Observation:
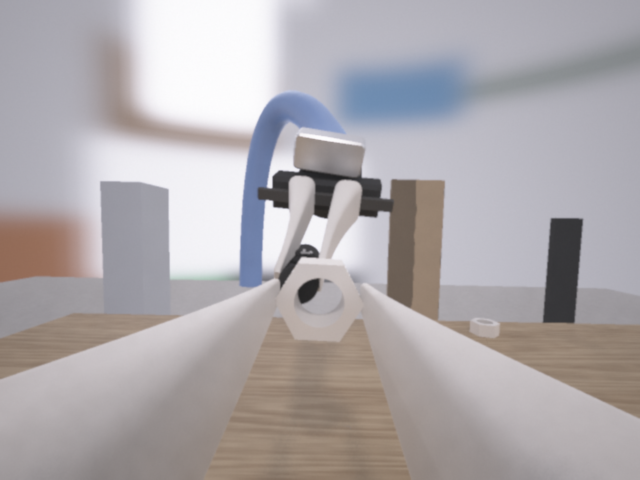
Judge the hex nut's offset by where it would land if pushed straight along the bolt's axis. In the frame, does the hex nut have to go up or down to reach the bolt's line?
It has to go up in the frame.
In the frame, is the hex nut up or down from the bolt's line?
It's down from the line in the frame.
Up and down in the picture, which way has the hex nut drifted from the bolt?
Down
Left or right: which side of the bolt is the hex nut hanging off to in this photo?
right
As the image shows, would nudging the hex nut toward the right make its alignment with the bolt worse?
Yes
